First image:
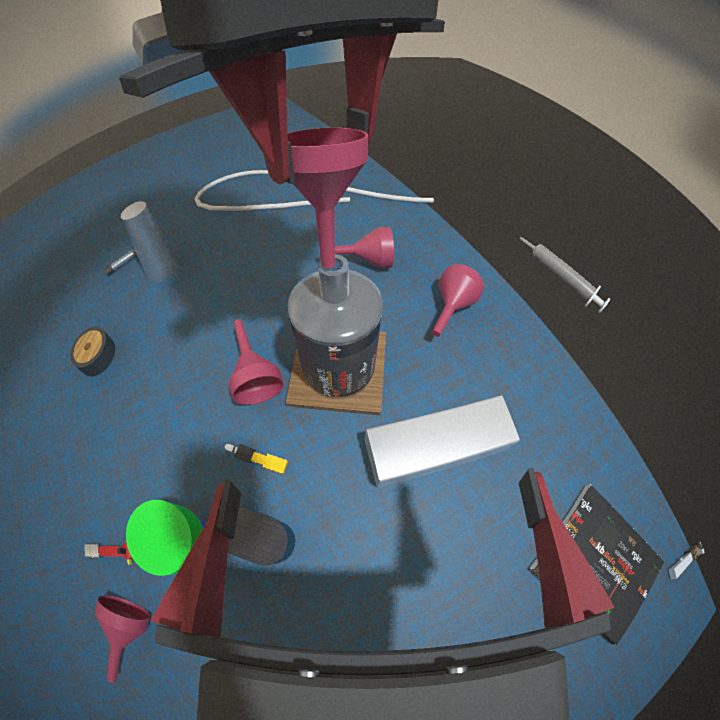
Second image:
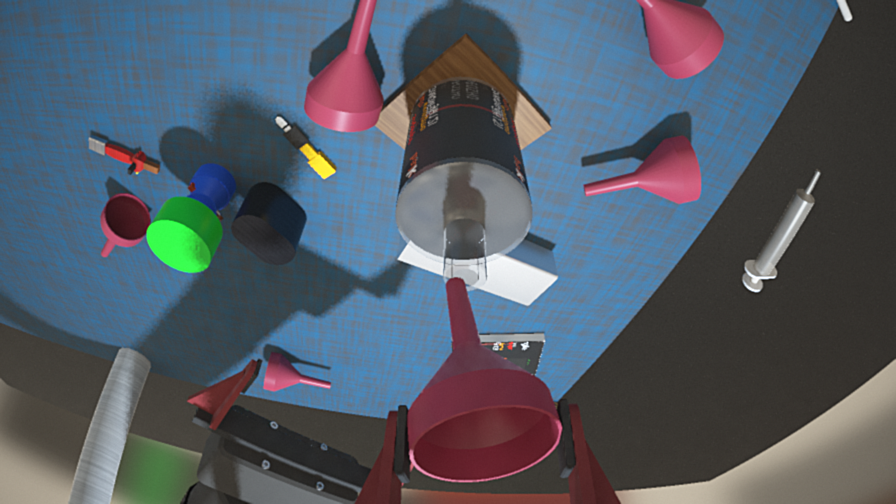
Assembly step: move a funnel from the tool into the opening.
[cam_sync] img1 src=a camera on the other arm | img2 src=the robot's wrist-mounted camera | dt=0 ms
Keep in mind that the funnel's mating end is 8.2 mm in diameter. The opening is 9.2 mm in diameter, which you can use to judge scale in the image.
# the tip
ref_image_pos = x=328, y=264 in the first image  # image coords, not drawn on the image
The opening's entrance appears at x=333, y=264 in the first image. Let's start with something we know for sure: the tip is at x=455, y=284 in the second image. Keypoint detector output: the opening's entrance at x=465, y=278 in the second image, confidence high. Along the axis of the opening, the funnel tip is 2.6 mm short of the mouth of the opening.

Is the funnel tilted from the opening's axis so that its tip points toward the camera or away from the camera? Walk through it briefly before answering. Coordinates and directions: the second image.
If it were straight, the funnel would be seen about 50° from end-on
It's seen about 40° from end-on
Its tail end leans 50 - 40 = 10° toward the camera, so its tip points away from the camera
=> away
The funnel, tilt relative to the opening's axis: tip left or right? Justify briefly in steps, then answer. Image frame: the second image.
Tip at x=455, y=284
50 mm back along its center line: x=479, y=410
If it were straight, that would be at x=454, y=427
The difference has a component of 24.8 px right
At about 3.87 px/mm, that's 24.8 / 3.87 = 6.4 mm
Its tail end leans asin(6.4 / 50) = 7° that way, so its tip points left
=> left
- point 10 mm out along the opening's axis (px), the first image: x=332, y=249
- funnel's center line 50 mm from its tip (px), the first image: x=321, y=162
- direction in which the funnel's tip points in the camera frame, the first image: [0.02, 0.66, 0.75]
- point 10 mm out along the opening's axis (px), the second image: x=465, y=301
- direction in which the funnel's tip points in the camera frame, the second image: [-0.11, -0.58, 0.81]
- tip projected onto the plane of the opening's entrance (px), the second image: x=455, y=278
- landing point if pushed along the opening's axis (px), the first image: x=328, y=268
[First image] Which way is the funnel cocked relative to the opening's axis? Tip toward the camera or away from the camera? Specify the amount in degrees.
toward, 13°
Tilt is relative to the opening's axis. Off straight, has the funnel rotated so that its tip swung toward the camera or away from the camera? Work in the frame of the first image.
Toward the camera
